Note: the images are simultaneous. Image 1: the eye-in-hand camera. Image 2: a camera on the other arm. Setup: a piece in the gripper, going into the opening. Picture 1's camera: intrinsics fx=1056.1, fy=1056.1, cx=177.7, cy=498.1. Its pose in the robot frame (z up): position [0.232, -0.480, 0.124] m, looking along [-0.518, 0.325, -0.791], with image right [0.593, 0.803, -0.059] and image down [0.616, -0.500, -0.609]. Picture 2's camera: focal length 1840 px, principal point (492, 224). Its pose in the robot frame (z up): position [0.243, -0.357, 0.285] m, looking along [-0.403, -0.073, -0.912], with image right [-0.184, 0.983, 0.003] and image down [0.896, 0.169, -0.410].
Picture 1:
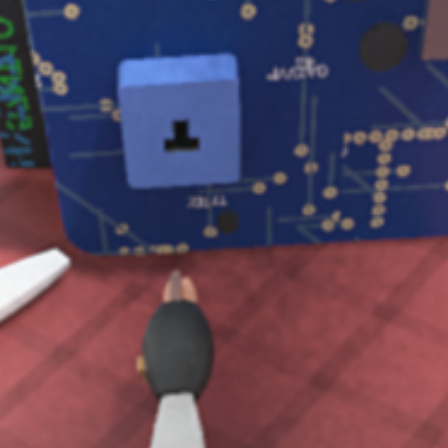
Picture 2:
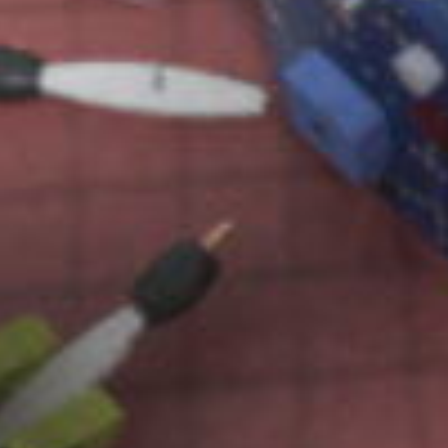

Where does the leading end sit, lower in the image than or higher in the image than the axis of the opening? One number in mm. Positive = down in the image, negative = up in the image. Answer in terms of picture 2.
3

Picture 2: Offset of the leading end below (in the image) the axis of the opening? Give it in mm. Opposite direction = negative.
3

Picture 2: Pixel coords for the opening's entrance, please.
(320, 130)

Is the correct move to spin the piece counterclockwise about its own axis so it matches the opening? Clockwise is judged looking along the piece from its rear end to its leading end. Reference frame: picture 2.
No

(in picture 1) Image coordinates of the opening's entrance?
(181, 136)

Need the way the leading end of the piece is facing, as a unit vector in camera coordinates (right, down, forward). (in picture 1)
[0.00, -0.90, 0.44]

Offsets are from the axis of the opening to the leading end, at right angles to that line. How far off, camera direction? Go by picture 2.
10 mm too far from the camera.

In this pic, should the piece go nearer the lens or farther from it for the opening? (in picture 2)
Nearer

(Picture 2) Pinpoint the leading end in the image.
(234, 226)

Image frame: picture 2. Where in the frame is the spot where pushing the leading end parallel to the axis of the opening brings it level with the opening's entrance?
(320, 155)

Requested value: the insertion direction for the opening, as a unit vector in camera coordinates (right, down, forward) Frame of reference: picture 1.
[-0.02, -0.79, 0.61]

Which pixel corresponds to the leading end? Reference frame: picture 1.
(178, 277)

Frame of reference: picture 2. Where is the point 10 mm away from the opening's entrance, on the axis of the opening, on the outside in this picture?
(270, 171)

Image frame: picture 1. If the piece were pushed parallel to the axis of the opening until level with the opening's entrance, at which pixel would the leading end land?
(176, 199)

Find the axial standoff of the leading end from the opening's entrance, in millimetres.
18

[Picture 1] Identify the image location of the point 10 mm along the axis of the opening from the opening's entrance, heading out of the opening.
(182, 178)

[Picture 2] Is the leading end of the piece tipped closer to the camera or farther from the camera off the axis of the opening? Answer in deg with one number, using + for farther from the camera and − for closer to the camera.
-11.4

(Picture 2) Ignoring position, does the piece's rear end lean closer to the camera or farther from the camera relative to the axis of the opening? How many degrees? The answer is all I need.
11.4 deg farther

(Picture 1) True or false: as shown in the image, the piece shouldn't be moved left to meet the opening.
True

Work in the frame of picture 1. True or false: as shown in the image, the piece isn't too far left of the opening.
False
